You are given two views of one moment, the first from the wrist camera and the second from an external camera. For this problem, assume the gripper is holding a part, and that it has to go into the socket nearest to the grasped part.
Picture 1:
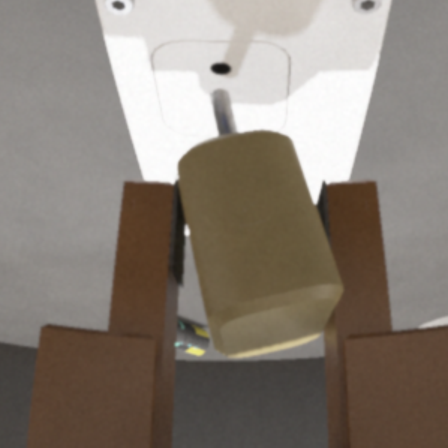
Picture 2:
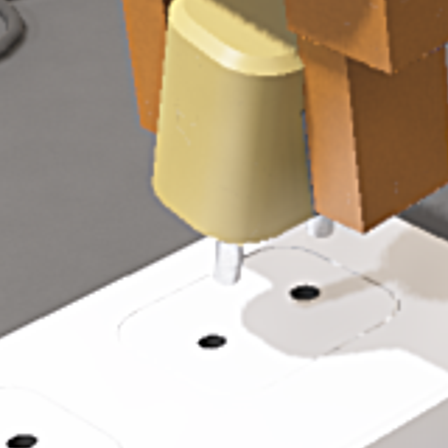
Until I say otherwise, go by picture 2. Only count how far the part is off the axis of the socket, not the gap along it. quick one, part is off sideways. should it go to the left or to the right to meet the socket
to the left
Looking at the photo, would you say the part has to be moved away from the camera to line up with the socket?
No
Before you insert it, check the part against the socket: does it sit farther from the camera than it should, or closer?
Farther
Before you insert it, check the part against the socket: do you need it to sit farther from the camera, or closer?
Closer
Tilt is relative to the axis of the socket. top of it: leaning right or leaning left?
right
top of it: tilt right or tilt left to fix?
left
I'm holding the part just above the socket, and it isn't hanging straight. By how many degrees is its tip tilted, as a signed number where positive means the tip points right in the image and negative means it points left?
-8°
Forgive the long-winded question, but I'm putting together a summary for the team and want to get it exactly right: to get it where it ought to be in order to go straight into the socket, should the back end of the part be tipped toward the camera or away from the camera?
Away
